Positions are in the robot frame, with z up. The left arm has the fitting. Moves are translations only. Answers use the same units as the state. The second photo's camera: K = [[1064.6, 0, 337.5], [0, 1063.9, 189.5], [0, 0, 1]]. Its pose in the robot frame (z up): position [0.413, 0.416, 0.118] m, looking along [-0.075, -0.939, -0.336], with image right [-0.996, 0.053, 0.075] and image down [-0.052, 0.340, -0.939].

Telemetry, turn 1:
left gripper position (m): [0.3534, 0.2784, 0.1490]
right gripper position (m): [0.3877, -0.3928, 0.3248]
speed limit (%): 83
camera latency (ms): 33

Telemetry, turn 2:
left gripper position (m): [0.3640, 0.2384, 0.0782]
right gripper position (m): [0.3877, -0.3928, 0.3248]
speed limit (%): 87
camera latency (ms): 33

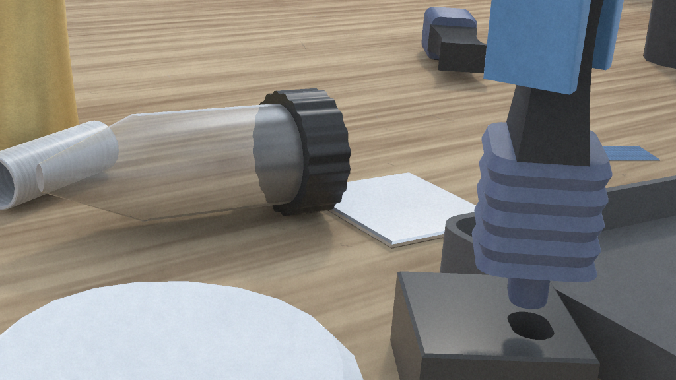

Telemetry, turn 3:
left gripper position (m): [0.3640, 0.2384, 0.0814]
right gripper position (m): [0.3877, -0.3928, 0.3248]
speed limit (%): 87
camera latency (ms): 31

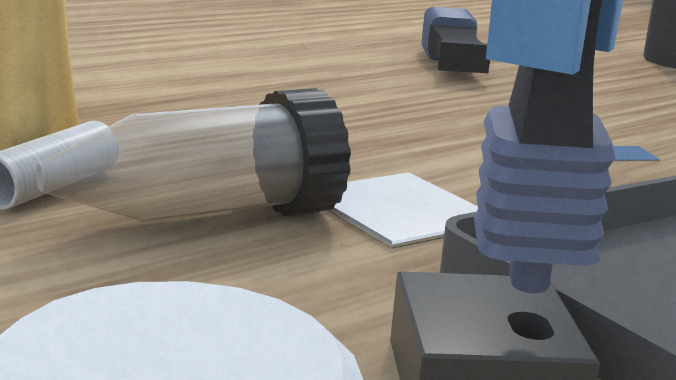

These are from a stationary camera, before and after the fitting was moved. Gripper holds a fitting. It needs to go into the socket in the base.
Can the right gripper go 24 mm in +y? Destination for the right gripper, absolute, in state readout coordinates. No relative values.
[0.3877, -0.3688, 0.3248]
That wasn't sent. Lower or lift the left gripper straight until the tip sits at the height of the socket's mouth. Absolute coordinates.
[0.3640, 0.2384, 0.0715]
